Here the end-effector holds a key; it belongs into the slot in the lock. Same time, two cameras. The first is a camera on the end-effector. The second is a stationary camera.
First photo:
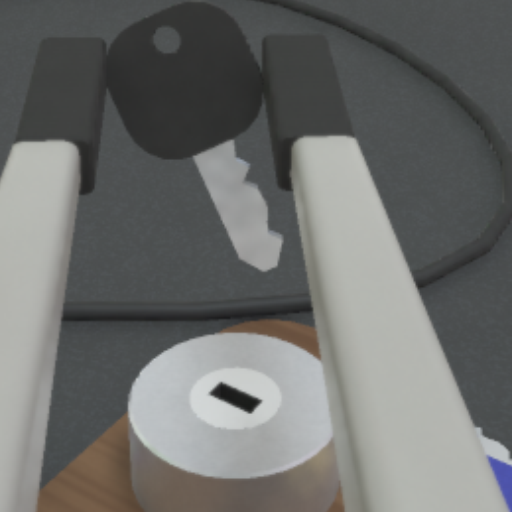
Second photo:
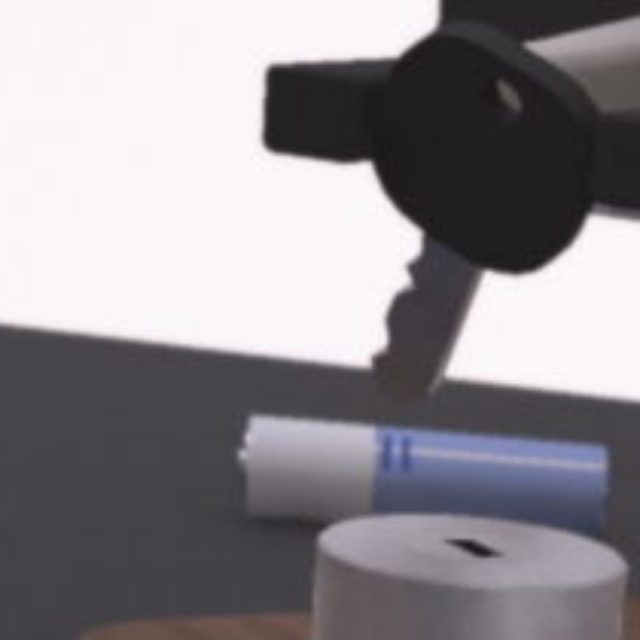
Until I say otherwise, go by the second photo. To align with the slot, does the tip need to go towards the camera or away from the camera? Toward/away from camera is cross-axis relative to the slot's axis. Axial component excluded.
Away
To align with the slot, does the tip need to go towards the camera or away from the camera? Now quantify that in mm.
Away, 5.7 mm
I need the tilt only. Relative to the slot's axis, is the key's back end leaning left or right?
Right
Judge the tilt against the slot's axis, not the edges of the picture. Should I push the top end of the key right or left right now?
Left
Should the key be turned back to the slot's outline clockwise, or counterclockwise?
clockwise
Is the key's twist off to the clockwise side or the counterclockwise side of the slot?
counterclockwise
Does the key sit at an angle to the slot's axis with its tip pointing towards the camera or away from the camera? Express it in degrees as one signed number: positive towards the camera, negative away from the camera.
-28
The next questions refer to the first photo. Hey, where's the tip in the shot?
[270, 266]
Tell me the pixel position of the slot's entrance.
[235, 397]
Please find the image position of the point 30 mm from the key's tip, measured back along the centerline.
[180, 68]
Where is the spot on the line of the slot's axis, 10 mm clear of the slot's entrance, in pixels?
[235, 337]
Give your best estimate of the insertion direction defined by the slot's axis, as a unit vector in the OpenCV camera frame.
[0.00, 0.92, 0.39]
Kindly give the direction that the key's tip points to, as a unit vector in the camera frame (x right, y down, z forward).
[0.41, 0.91, 0.05]
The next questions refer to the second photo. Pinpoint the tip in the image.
[396, 393]
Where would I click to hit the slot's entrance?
[474, 548]
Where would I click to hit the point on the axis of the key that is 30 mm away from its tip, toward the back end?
[494, 136]
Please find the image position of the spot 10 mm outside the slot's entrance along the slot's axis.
[482, 446]
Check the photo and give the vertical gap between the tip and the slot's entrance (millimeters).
15.3 mm
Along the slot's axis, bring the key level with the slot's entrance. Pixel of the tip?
[384, 554]
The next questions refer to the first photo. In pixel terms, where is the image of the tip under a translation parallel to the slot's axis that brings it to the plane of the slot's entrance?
[269, 356]
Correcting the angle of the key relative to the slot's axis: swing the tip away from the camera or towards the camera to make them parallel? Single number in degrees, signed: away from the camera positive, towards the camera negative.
19
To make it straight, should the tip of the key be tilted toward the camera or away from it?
The tip should be tilted 19° away from the camera.
